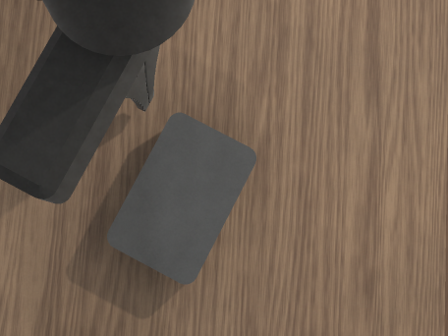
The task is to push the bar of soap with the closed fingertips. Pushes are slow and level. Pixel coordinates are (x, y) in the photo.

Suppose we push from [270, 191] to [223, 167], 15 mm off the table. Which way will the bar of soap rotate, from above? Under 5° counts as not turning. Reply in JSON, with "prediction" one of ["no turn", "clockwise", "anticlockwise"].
{"prediction": "anticlockwise"}
